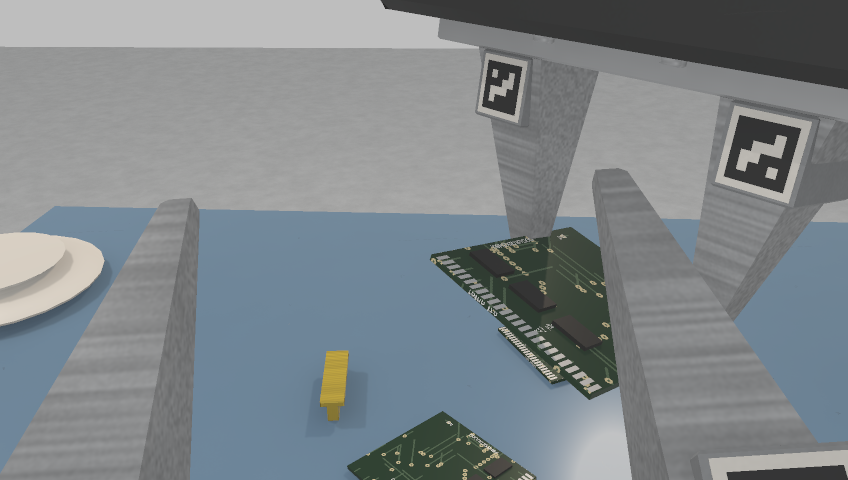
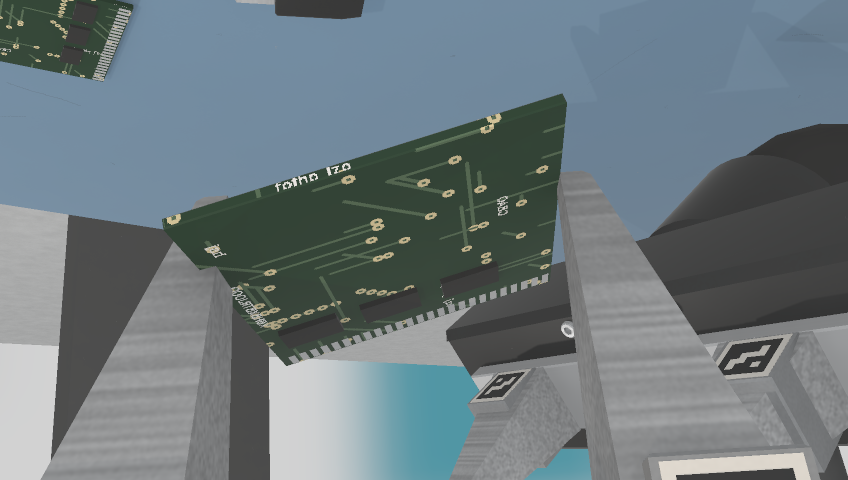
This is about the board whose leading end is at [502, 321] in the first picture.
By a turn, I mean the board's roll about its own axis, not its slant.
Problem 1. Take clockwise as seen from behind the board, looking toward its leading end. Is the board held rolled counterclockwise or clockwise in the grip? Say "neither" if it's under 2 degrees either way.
counterclockwise

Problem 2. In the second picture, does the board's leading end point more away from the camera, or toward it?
away

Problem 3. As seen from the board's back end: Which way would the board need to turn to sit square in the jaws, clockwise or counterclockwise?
clockwise
